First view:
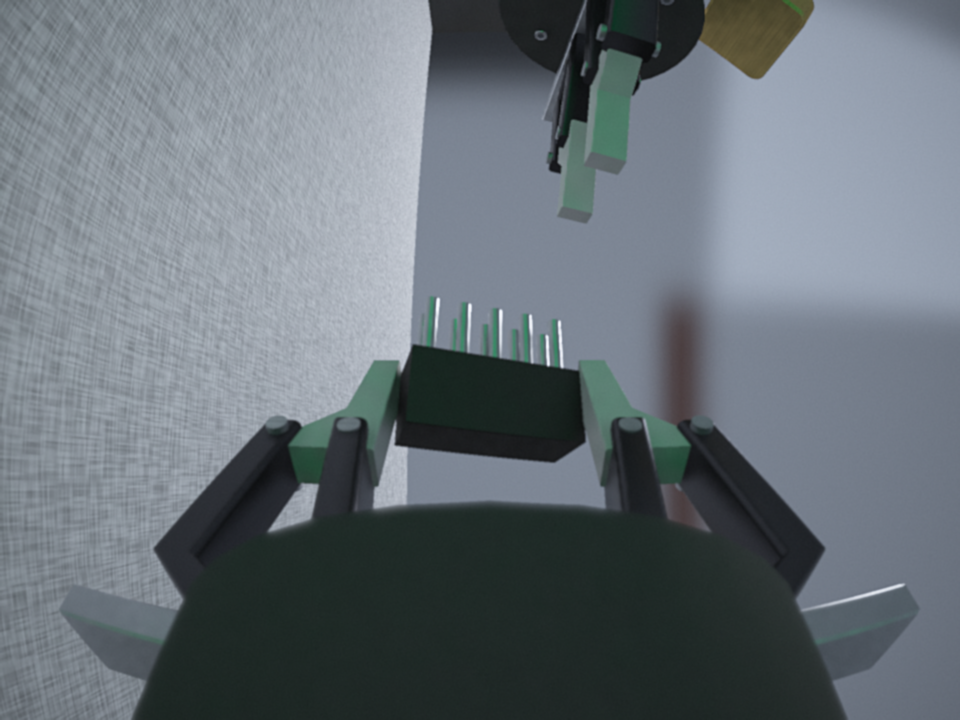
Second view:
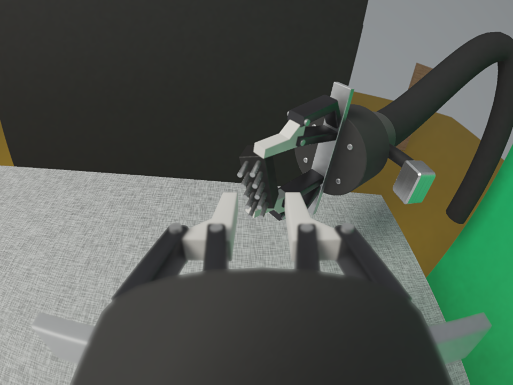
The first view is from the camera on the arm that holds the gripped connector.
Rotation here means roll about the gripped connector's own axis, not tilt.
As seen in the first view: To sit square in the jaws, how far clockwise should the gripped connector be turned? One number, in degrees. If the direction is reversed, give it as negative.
-18

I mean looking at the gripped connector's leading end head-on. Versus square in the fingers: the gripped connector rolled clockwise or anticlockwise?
anticlockwise

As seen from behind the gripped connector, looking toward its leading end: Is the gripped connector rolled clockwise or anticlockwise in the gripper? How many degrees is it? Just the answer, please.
18 deg clockwise

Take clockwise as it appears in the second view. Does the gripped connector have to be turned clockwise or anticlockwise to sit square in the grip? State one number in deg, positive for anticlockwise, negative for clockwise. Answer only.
-18

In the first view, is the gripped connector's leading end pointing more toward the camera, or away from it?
away
